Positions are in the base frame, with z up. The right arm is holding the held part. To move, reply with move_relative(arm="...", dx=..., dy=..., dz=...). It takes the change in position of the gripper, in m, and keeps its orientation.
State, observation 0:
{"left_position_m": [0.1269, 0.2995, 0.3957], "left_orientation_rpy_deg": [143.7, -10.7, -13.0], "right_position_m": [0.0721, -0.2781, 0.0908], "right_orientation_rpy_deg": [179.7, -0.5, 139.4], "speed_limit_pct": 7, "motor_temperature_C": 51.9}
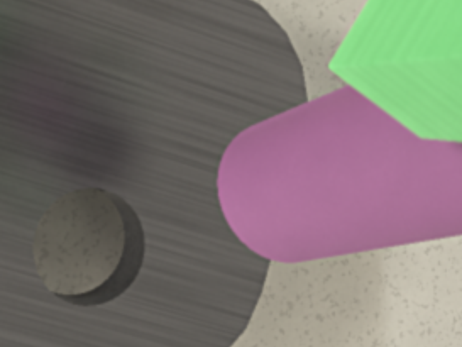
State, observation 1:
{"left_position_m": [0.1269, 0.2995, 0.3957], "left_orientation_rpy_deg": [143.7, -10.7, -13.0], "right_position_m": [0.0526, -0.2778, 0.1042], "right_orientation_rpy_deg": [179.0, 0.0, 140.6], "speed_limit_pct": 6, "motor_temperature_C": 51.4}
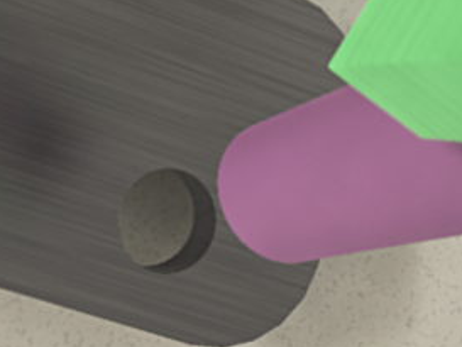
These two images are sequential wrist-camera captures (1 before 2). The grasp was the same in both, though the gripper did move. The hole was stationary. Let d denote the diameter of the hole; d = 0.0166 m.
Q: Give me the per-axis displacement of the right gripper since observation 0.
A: [-0.0195, 0.0003, 0.0134]
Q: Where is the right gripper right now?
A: [0.0526, -0.2778, 0.1042]
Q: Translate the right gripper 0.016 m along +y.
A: move_relative(arm="right", dx=0.0000, dy=0.0160, dz=0.0000)
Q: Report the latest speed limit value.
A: 6%
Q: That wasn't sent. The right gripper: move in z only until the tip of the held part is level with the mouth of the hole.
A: move_relative(arm="right", dx=0.0000, dy=0.0000, dz=-0.0432)
